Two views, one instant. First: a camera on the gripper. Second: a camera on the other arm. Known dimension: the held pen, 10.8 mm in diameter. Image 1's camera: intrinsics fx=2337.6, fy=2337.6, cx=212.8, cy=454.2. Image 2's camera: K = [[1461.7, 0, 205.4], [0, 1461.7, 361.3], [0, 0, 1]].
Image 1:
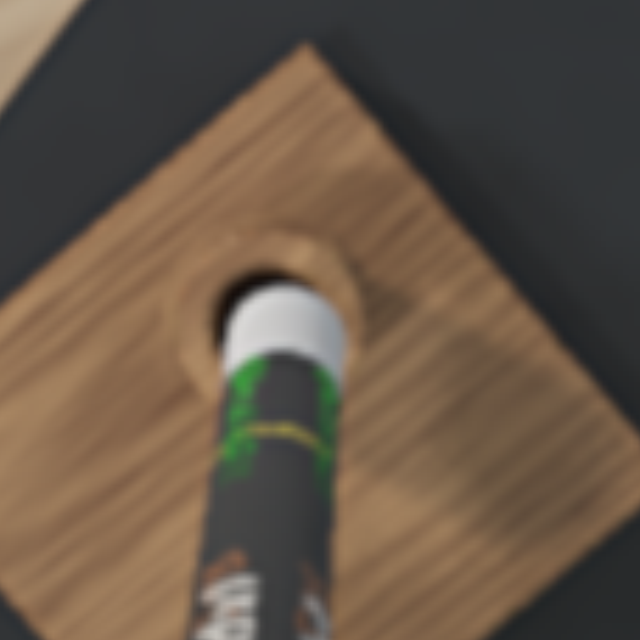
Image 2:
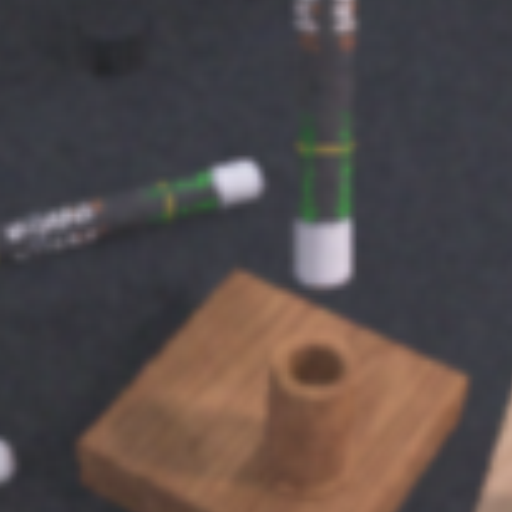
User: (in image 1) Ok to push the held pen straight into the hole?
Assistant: Not yet. Swing the held pen's back end 4.2 degrees to the right and 23.1 degrees toward the top of the picture, pivoting on its leading end. Shift the held pen 1 mm to the left. Then slide it straight in.
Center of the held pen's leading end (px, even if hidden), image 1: (287, 336)
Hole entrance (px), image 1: (270, 325)
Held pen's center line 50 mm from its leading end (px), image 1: (259, 622)
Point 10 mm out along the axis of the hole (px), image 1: (272, 329)
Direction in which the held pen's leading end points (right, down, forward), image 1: [0.07, -0.48, 0.88]
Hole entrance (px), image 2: (315, 363)
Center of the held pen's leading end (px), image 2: (322, 278)
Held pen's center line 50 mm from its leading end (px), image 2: (325, 35)
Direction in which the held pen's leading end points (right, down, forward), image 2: [0.02, 0.91, 0.42]
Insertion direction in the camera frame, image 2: [-0.03, 0.66, 0.75]
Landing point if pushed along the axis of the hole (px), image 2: (311, 364)
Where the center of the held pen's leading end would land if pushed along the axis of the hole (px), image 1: (279, 325)
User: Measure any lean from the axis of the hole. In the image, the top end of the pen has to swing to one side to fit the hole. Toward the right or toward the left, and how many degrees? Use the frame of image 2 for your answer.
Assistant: Toward the right, 5.6°
